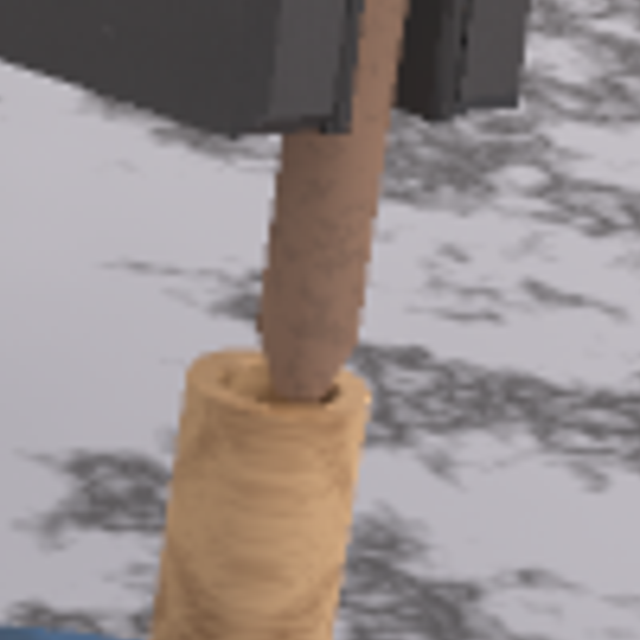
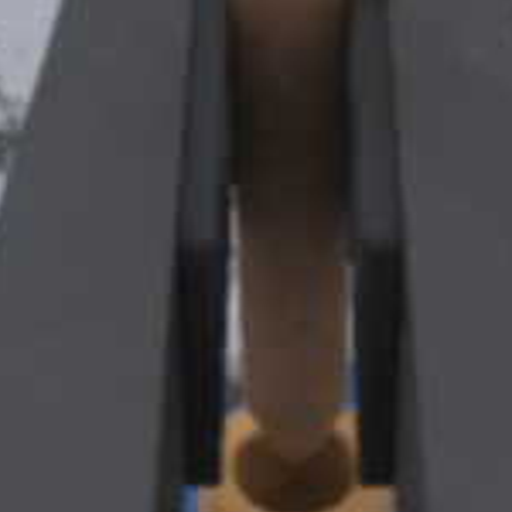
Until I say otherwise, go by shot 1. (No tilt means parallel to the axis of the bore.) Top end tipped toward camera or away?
away

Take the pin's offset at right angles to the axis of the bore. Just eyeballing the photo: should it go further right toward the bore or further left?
It should go further left.

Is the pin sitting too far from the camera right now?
No

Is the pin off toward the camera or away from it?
toward
